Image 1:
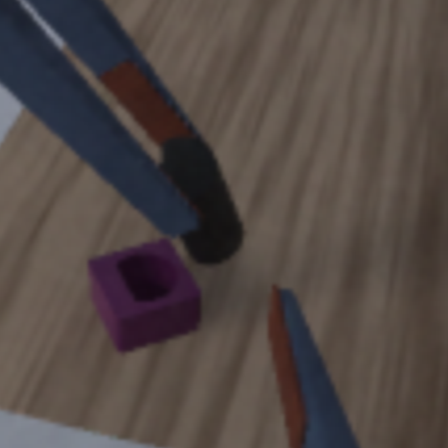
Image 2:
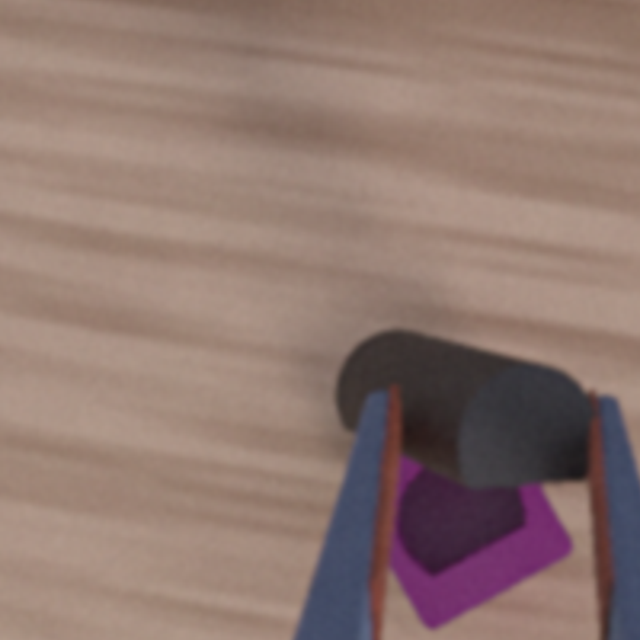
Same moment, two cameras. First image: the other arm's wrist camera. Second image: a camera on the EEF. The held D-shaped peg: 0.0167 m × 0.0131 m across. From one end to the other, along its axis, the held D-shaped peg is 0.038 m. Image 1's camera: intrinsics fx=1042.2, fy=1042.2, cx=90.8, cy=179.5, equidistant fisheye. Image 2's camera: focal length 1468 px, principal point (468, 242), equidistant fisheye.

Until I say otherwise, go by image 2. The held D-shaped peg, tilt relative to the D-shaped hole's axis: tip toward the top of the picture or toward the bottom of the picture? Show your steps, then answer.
Tip at (395, 392)
30 mm back along its center line: (496, 429)
If it were straight, that would be at (382, 378)
The difference has a component of 49.3 px toward the bottom of the picture
At about 9.12 px/mm, that's 49.3 / 9.12 = 5.4 mm
Its tail end leans asin(5.4 / 30) = 10° that way, so its tip points toward the top of the picture
=> up
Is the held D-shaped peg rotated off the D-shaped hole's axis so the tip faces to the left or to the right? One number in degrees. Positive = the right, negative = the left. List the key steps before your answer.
Tip at (395, 392)
30 mm back along its center line: (496, 429)
If it were straight, that would be at (382, 378)
The difference has a component of 114.2 px to the right
At about 9.14 px/mm, that's 114.2 / 9.14 = 12.5 mm
Its tail end leans asin(12.5 / 30) = 25° that way, so its tip points to the left
=> -25
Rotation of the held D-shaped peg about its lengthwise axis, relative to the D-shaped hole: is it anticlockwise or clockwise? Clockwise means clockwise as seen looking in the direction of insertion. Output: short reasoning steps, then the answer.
Across its tip, its midline runs from (393, 442) to (398, 342)
Matched to the D-shaped hole, that would run from (416, 435) to (374, 348)
So it's rolled about 30° clockwise
=> clockwise
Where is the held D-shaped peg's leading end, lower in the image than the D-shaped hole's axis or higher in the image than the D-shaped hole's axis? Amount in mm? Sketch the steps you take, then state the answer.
Tip at (395, 392), D-shaped hole at (460, 518)
Gap along the axis ≈ 8.8 mm
Pushed straight in, it lands at (398, 395)
Its miss has a component of 122.5 px toward the top of the picture
Scale that way ≈ 7.41 px/mm
Offset = 122.5 / 7.41 = 16.5 mm
=> higher, 16.5 mm
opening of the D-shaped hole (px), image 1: (143, 276)
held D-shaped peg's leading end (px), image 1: (211, 235)
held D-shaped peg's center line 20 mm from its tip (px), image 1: (196, 202)
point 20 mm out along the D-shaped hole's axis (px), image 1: (143, 219)
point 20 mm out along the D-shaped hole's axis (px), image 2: (460, 524)
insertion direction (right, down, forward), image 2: [0.00, 0.15, 0.99]
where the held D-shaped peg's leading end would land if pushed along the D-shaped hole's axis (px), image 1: (210, 259)
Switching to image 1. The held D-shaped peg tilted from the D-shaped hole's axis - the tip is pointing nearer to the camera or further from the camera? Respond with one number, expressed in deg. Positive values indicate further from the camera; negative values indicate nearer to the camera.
24
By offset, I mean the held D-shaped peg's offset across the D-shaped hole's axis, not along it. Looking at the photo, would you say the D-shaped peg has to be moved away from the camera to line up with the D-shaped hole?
No
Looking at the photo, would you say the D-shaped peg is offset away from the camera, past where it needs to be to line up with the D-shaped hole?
Yes
